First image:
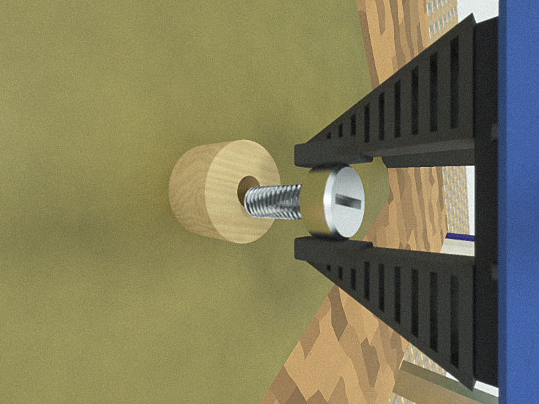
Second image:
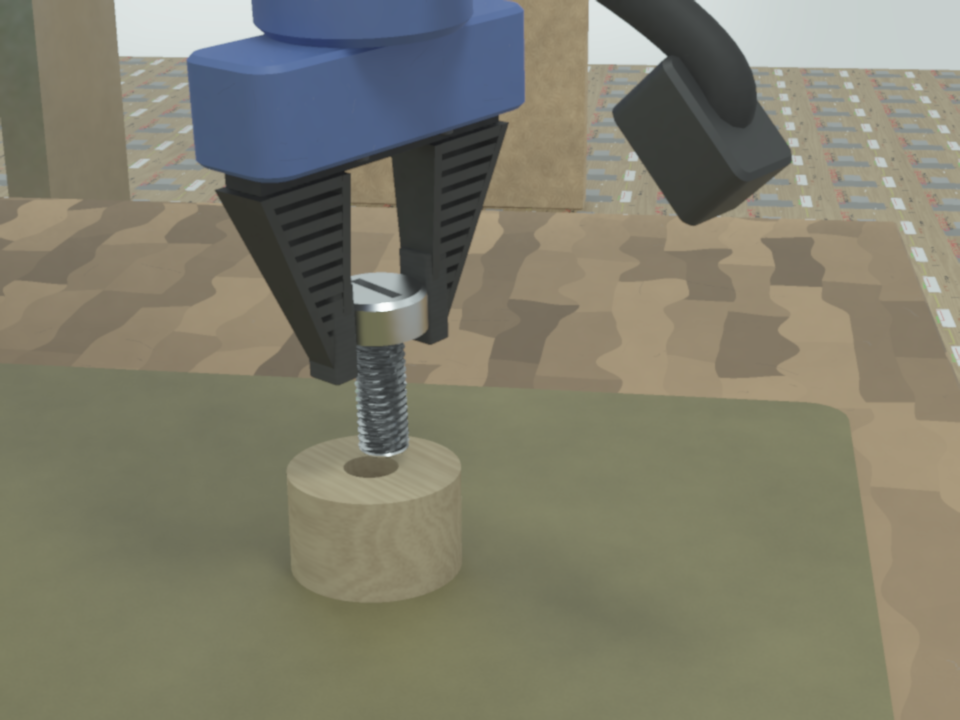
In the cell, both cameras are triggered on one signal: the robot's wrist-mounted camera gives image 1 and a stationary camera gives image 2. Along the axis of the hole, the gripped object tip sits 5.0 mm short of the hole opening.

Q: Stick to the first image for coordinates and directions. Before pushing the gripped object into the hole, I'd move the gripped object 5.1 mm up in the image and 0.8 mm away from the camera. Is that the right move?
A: No. Tilt the gripped object's tail end 3° down in the image, pivoting on its tip. Then make that move, and slide it straight in.
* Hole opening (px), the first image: (249, 191)
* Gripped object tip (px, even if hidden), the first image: (254, 202)
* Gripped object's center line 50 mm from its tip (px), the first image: (342, 202)
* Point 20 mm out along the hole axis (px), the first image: (278, 192)
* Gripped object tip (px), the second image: (384, 447)
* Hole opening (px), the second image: (371, 466)
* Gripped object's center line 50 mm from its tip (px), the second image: (376, 296)
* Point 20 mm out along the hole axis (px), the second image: (369, 406)
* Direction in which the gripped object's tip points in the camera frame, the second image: [0.03, 0.92, 0.39]
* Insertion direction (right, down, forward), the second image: [0.01, 0.94, 0.34]
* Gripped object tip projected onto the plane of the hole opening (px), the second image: (384, 462)
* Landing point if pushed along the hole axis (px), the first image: (247, 201)

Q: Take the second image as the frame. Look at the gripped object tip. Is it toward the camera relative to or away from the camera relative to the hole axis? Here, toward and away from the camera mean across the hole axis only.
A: Away

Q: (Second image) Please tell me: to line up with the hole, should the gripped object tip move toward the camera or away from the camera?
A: Toward

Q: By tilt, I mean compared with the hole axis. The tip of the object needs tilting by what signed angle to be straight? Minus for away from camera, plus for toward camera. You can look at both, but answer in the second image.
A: +3°

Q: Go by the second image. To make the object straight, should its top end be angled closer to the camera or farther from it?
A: It should be angled farther from the camera.
